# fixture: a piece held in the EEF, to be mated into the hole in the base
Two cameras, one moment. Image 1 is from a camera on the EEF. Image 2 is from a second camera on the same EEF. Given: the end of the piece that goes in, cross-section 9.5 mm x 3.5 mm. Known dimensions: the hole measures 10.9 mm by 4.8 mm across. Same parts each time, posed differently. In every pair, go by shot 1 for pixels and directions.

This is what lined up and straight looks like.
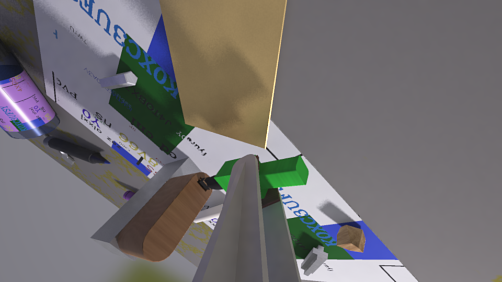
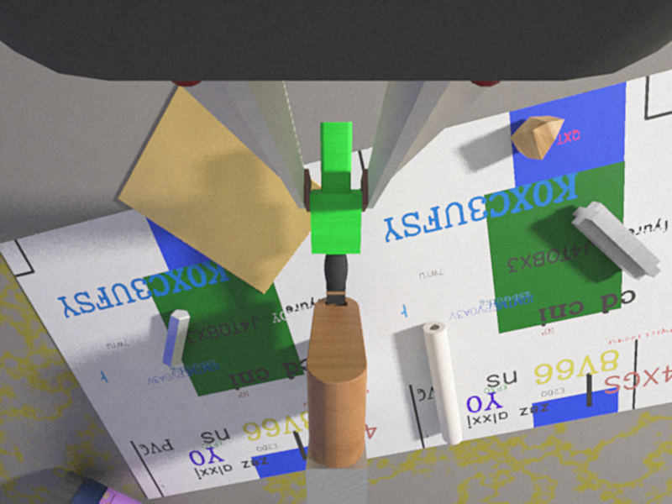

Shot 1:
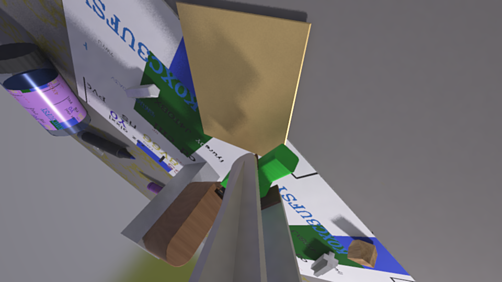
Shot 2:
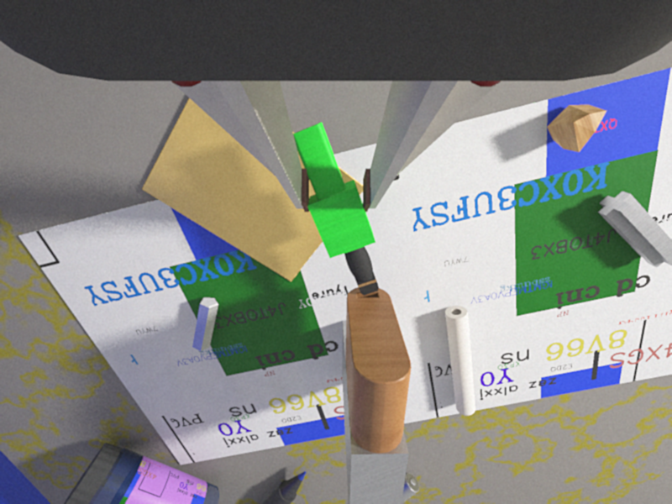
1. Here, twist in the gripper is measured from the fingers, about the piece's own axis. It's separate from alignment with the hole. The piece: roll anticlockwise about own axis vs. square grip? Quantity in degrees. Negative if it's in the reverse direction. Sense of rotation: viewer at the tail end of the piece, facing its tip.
0
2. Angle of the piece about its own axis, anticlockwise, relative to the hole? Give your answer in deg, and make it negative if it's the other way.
-1
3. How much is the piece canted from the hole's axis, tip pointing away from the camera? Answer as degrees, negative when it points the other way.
17
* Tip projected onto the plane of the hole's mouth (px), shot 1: [221, 193]
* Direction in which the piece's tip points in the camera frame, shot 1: [-0.51, 0.41, 0.76]

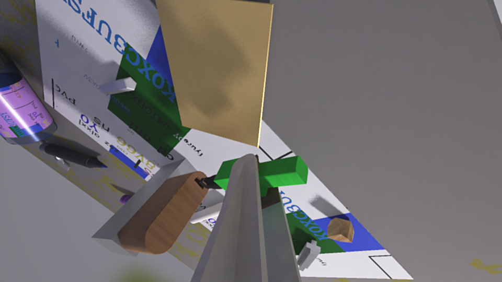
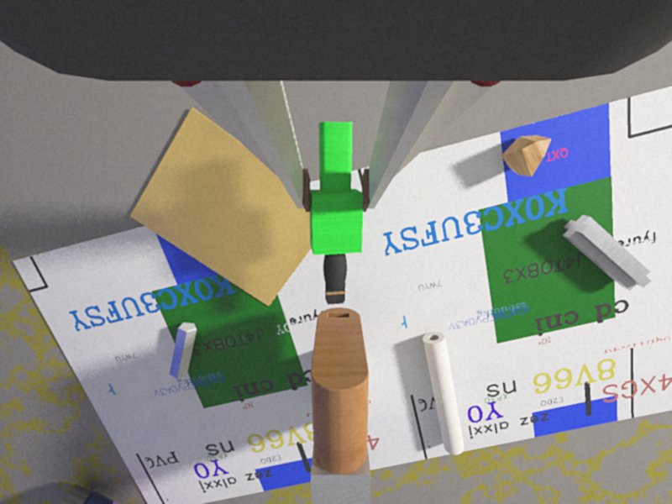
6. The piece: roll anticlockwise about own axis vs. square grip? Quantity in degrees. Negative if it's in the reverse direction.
9
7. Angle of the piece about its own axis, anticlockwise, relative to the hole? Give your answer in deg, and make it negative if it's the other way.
9
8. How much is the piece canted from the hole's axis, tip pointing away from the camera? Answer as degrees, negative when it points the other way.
1
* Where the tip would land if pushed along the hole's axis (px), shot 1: [196, 185]
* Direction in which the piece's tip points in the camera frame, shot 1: [-0.78, 0.21, 0.59]

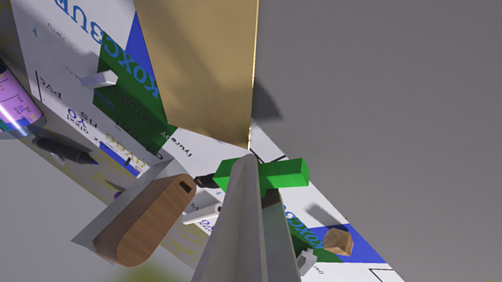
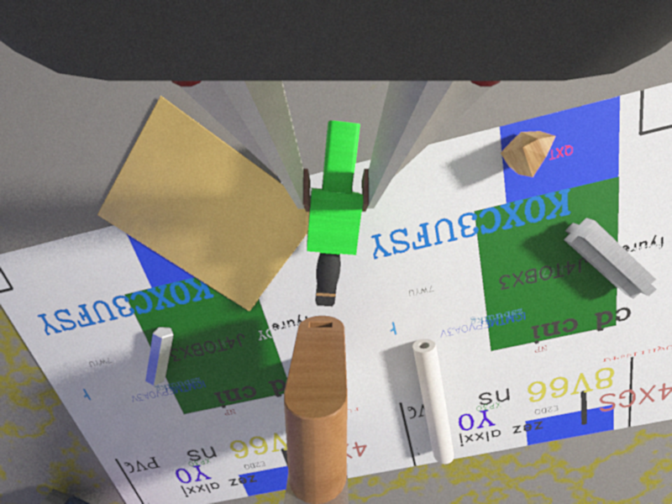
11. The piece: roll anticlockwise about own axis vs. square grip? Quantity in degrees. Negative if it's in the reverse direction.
5
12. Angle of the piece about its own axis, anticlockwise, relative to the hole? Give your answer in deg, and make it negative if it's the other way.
5
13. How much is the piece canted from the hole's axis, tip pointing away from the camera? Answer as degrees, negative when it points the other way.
-7
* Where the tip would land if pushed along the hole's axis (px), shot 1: [190, 183]
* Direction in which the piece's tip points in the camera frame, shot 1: [-0.85, 0.17, 0.50]
